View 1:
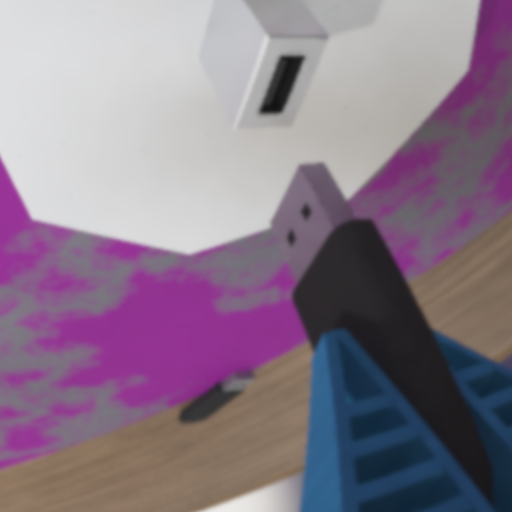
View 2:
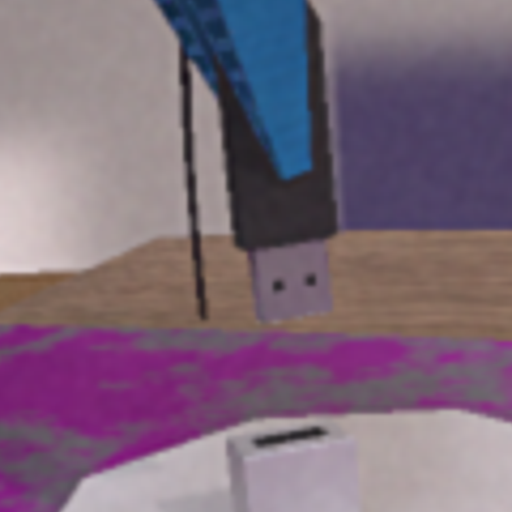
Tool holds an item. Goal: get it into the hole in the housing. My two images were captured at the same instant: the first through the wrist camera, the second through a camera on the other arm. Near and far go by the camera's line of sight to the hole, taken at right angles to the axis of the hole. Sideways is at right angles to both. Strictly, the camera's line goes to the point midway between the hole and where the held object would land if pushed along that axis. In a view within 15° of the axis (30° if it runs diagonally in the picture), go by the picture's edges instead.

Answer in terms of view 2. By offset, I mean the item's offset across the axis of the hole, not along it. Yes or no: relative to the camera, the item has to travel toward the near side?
No
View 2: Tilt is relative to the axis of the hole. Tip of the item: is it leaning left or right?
Right.
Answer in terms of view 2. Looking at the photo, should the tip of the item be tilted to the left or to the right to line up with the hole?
To the left.
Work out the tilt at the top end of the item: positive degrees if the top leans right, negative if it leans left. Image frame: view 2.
-2°
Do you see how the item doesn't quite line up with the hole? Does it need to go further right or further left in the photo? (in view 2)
It needs to go further left.
